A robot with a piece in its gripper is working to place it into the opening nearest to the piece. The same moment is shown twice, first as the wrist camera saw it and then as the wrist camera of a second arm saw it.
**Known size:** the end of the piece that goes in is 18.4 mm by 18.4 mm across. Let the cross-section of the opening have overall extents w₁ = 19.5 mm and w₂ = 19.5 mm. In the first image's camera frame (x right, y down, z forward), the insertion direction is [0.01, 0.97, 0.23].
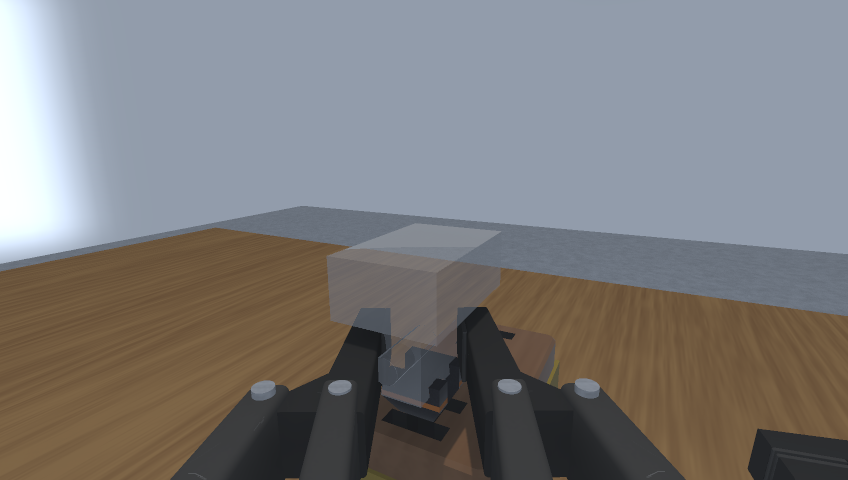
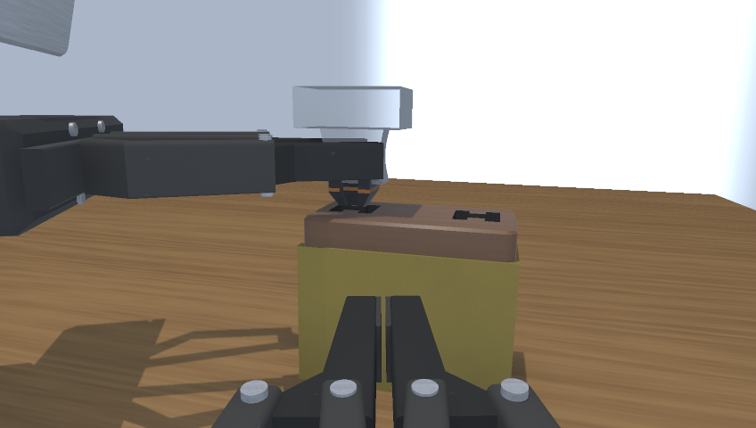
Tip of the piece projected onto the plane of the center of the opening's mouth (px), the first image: [425, 411]
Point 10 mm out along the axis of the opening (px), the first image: [425, 381]

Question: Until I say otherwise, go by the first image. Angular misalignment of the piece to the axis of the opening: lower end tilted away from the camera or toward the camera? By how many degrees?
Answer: 0 deg
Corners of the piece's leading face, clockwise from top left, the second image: [339, 205], [346, 201], [369, 202], [363, 206]

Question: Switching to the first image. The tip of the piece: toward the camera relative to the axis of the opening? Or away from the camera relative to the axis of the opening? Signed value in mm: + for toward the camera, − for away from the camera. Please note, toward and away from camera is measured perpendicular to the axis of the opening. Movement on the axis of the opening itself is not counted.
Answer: 0
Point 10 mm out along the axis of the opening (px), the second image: [355, 186]
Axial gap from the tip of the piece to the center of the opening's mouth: 2 mm
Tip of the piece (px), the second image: [354, 204]
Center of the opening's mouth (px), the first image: [425, 411]
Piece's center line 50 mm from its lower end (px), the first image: [423, 245]
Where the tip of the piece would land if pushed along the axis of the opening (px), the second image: [354, 208]

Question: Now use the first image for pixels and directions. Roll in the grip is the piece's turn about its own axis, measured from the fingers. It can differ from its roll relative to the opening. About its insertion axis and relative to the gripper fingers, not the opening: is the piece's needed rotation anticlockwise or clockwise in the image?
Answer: anticlockwise

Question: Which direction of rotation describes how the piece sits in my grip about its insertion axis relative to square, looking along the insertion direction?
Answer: Clockwise
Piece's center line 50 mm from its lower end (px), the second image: [355, 90]
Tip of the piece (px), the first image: [425, 406]
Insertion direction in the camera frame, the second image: [-0.02, 0.98, 0.20]

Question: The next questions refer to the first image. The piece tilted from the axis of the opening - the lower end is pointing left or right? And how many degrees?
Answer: 0 deg
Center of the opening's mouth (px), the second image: [355, 208]
